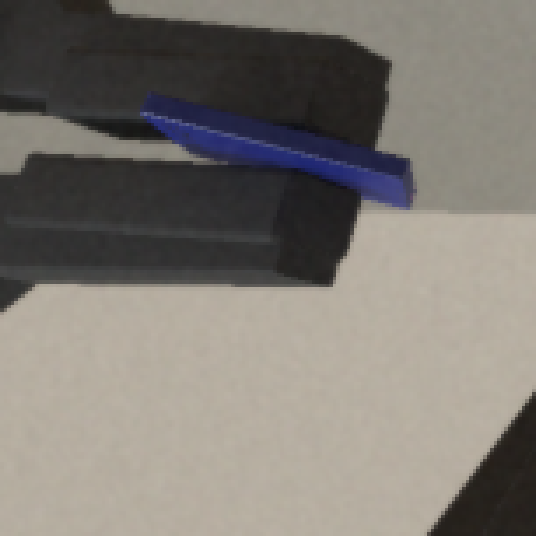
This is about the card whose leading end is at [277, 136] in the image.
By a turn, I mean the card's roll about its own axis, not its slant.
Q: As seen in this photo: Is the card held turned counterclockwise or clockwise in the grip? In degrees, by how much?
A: Clockwise, 6 degrees
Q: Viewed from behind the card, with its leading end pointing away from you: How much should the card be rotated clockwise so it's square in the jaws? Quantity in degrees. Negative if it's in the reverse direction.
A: 6
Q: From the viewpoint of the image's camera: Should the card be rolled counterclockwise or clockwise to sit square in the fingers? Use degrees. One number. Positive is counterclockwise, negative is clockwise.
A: 6
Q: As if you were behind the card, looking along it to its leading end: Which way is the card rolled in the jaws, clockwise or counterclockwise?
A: Counterclockwise
